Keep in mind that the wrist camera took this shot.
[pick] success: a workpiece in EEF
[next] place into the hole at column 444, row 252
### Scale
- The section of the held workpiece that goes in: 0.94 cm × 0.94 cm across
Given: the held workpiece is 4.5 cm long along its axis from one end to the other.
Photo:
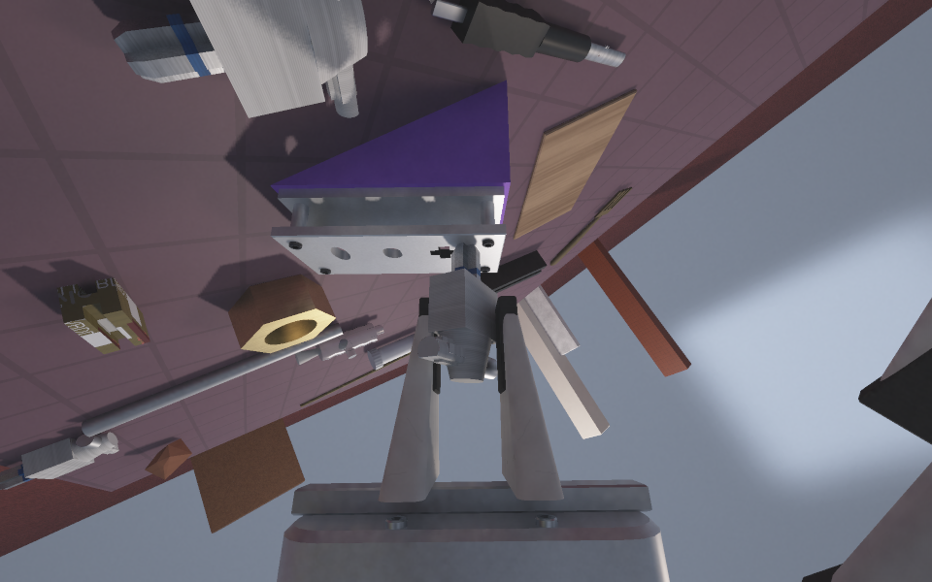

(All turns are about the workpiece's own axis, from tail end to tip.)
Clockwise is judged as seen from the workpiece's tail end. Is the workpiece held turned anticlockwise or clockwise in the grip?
Anticlockwise

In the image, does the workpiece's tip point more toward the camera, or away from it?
Away

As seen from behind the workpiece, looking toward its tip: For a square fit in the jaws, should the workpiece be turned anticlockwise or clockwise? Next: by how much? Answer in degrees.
Clockwise, 27 degrees

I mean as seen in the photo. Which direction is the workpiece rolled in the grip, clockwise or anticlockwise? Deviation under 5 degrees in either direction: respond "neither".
Anticlockwise
